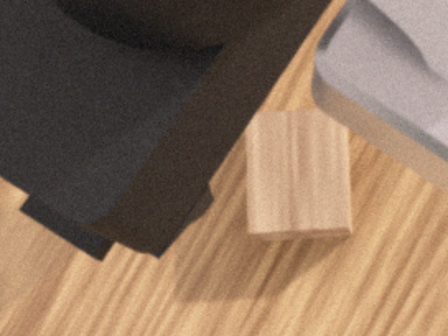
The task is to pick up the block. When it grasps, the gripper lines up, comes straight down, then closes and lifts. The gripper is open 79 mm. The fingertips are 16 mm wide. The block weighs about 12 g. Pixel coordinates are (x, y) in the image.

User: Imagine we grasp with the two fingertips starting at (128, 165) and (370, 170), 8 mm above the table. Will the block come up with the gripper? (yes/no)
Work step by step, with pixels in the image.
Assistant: Way in: clear.
The fingers overlap it by 9 mm from their tips.
Width at the pads: 30 mm
Once gripped, the pads press on it head-on.
Weight: about 12 g
Center of mass: (299, 174), 2 mm horizontally from the middle of where it's gripped
The pads can hold that.
Answer: yes
